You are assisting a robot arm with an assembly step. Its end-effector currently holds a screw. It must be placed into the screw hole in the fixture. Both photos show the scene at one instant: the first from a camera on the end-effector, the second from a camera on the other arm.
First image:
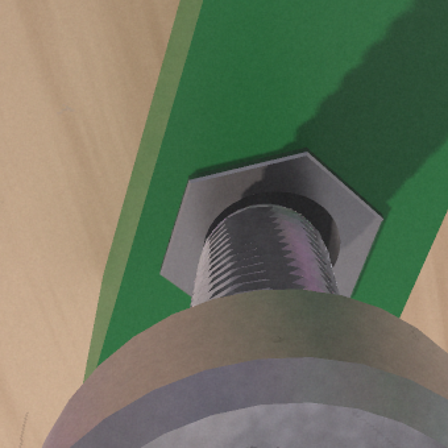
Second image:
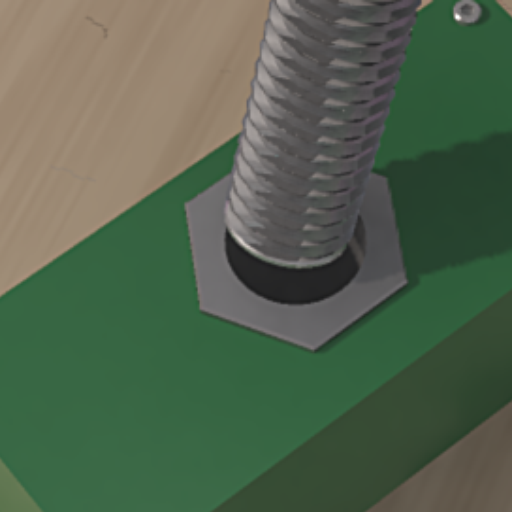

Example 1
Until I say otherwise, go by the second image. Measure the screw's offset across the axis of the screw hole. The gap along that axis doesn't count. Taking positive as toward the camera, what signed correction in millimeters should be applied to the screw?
+0.7 mm
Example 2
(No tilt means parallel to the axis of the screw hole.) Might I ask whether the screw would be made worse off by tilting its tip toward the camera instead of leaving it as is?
Yes
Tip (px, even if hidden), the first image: x=264, y=264
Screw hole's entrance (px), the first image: x=272, y=248
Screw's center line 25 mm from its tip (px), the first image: x=266, y=322
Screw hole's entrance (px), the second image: x=295, y=241
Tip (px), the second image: x=286, y=225
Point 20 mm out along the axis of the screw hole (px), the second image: x=295, y=171
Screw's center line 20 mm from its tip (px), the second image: x=314, y=120
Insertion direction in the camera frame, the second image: [-0.01, 0.35, 0.94]
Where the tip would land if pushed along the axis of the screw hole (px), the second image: x=286, y=237
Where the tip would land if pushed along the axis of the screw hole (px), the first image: x=263, y=249
